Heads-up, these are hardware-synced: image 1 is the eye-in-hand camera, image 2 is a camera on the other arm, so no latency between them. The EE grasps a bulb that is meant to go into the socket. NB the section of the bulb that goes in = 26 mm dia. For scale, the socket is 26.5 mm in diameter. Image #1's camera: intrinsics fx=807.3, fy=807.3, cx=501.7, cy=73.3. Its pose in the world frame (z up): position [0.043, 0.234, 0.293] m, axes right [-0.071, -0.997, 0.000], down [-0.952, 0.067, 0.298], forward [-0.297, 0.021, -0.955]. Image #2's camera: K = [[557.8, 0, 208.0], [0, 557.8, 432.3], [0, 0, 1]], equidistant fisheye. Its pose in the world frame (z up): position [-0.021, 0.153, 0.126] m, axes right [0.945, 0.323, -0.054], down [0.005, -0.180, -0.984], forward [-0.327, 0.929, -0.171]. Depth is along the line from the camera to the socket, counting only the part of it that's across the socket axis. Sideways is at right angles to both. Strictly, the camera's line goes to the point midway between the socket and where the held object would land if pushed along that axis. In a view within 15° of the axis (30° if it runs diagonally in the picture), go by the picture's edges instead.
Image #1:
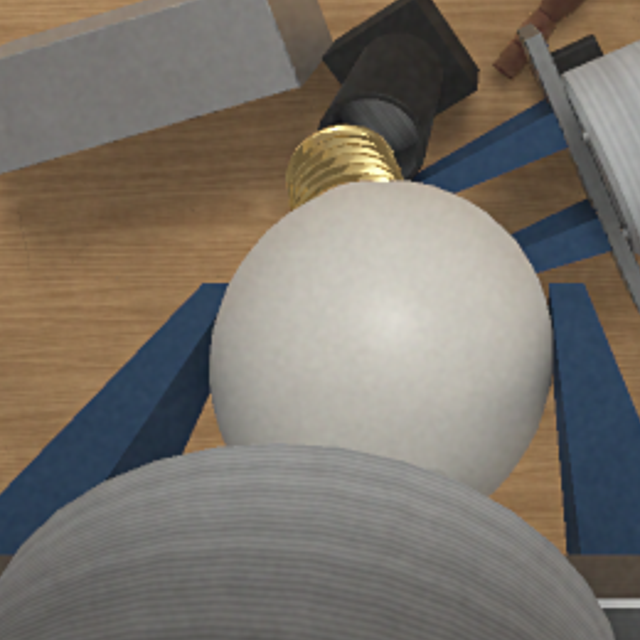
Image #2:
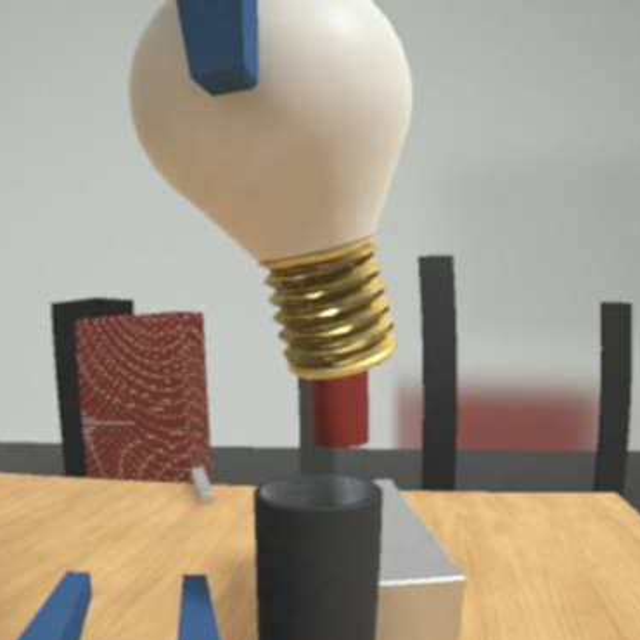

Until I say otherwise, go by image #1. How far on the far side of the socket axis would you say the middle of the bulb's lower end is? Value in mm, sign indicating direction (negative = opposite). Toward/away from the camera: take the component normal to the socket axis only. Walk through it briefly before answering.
Image #1: leading end at (341, 170), socket at (371, 145)
Image #2: leading end at (342, 357), socket at (318, 489)
Let g be the gap along the axis, d the offset away from image #1's camera, and s the offset to the right in image #1
s ≈ -4.3 mm
In image #1 it looks 8.0 mm out along the axis: 0.41 g + 0.91 d + 0.02 s = 8.0
In image #2 it looks 29.0 mm out along the axis: 0.96 g + 0.16 d - 0.22 s = 29.0
Solving: g = 30.0 mm, d = -4.6 mm
Final answer: -4.6
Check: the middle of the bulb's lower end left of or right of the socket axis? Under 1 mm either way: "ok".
left
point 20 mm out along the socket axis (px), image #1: (358, 176)
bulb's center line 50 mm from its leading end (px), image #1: (377, 312)
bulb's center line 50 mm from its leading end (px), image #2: (283, 134)
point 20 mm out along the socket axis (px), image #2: (316, 402)
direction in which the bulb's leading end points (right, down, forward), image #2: [0.29, 0.88, 0.38]
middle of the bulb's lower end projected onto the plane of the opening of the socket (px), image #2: (344, 488)
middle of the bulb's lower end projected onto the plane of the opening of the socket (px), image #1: (362, 125)
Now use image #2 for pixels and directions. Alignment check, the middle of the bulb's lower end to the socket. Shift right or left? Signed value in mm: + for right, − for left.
-6.1
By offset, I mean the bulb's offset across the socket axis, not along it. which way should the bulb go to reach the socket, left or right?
left
